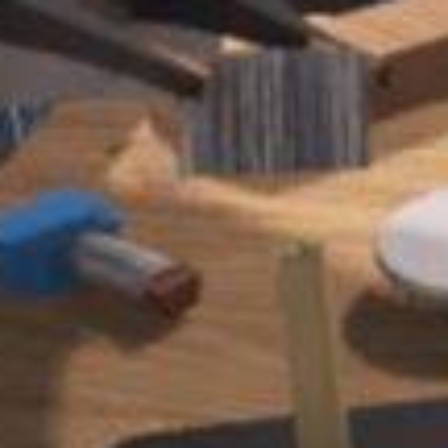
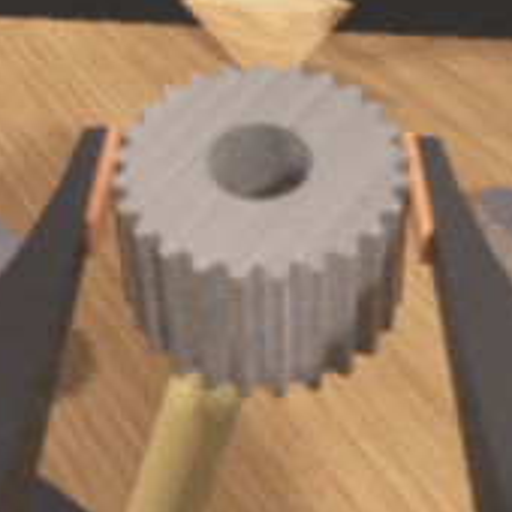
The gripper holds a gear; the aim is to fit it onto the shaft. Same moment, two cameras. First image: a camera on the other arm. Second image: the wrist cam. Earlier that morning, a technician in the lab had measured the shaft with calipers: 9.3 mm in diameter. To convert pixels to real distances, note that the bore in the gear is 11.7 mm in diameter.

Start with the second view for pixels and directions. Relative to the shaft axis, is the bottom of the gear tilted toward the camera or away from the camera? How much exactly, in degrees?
22.2° away
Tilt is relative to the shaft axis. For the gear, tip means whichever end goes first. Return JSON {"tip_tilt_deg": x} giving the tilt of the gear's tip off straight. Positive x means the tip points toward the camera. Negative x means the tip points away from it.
{"tip_tilt_deg": -22.2}
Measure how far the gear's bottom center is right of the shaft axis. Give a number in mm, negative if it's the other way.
2
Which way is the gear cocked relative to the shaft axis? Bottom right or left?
Right
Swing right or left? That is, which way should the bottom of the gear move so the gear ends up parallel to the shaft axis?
Left
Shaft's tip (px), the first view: (298, 247)
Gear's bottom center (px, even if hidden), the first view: (275, 172)
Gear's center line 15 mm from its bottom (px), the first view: (271, 85)
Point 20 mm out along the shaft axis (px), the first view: (285, 144)
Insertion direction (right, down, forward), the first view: [0.08, 0.92, 0.39]
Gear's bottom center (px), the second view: (263, 280)
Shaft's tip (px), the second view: (211, 375)
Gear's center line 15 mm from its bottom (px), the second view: (260, 192)
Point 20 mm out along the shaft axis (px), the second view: (257, 236)
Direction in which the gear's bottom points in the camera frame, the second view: [0.03, 0.79, 0.62]
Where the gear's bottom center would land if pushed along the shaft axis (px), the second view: (228, 384)
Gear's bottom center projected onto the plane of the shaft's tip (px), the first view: (285, 250)
